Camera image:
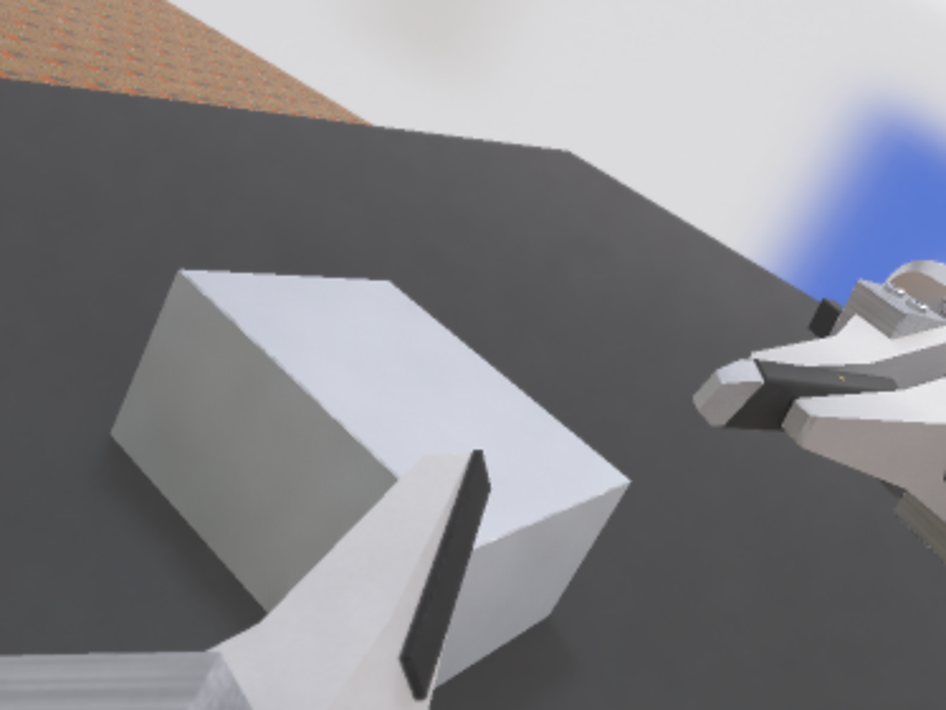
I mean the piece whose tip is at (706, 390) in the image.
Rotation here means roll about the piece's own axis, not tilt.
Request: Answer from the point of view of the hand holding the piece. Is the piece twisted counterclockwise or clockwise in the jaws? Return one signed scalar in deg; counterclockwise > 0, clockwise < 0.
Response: 19
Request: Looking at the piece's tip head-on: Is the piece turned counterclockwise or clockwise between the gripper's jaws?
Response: clockwise
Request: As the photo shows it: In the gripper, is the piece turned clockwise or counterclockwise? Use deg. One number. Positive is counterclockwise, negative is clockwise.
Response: -19
